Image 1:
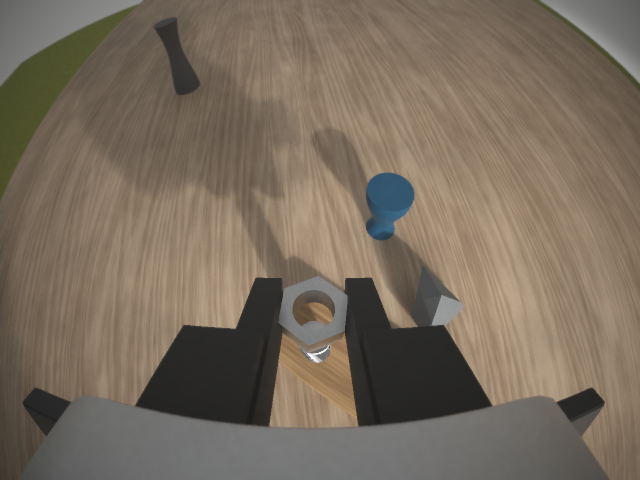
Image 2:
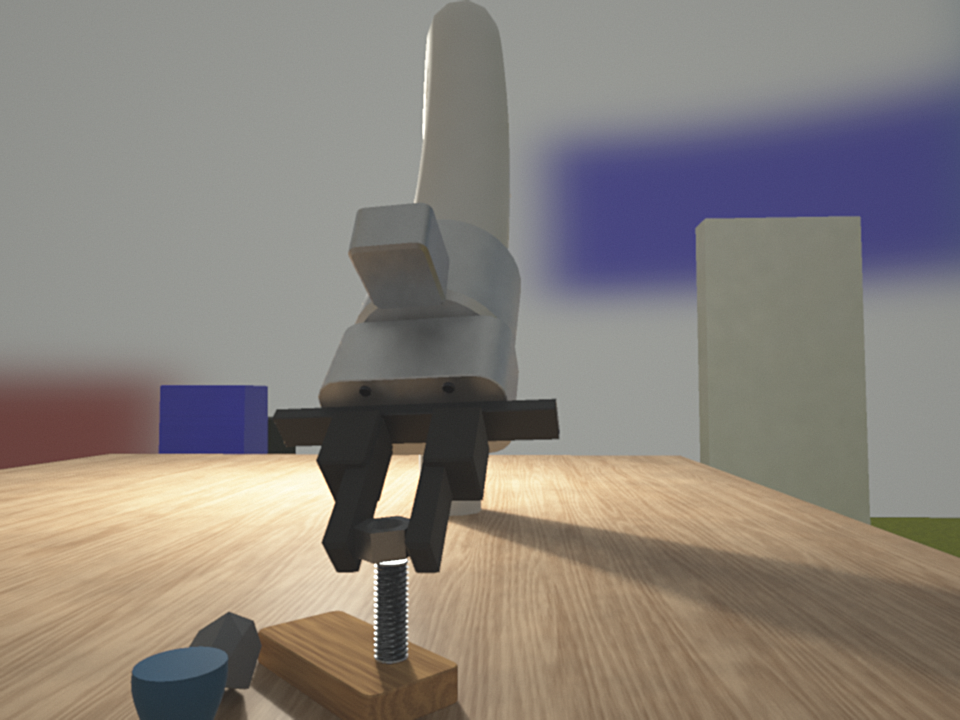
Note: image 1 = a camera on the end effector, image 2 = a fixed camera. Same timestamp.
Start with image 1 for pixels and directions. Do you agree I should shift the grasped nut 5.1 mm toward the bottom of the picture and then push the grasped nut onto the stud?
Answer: No. Tilt the grasped nut's back end 2° to the left and 6° toward the bottom of the picture, pivoting on its leading end. Then make that move, and guide it straight on.
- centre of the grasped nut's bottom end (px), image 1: (313, 320)
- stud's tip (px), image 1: (314, 337)
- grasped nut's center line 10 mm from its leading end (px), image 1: (313, 309)
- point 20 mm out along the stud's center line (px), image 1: (311, 325)
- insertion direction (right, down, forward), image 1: [0.04, 0.49, 0.87]
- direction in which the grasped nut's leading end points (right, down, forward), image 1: [0.00, 0.58, 0.82]
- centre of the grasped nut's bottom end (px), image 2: (387, 553)
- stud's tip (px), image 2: (391, 560)
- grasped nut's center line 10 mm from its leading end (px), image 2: (385, 524)
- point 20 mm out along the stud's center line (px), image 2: (391, 502)
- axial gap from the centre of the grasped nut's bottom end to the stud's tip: 3.6 mm
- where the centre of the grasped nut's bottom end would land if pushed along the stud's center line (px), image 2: (387, 563)
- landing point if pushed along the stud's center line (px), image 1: (314, 322)
